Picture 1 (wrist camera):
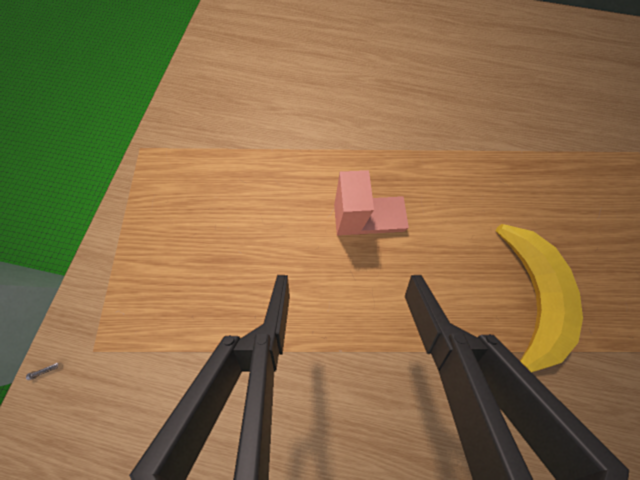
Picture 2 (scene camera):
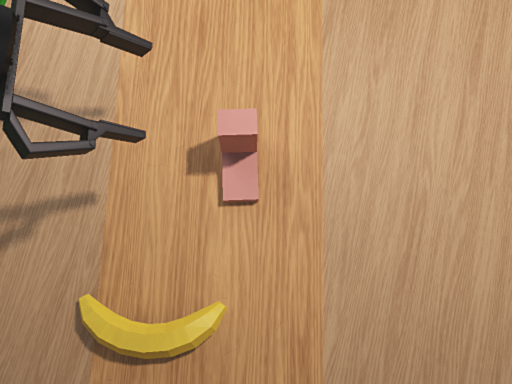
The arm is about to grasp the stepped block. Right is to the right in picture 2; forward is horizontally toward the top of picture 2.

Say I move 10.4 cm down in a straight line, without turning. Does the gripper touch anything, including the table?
Yes.
